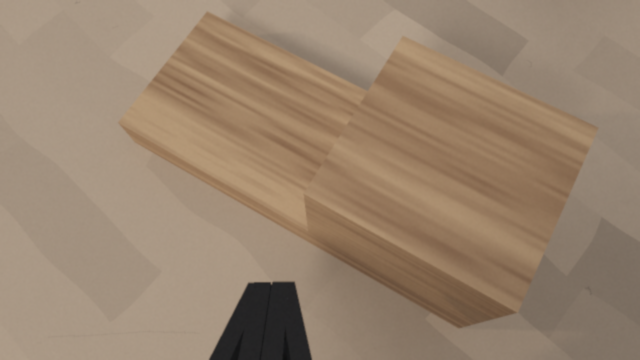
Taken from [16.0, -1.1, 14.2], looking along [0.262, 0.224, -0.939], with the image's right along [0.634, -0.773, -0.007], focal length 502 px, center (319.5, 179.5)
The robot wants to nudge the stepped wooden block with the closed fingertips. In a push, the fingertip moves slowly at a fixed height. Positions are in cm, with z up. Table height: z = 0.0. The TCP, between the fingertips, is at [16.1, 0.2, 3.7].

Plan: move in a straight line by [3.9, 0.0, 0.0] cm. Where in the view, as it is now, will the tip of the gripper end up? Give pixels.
[387, 176]

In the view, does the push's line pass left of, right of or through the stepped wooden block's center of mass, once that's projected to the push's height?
Right of it

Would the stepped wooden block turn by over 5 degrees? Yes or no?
Yes
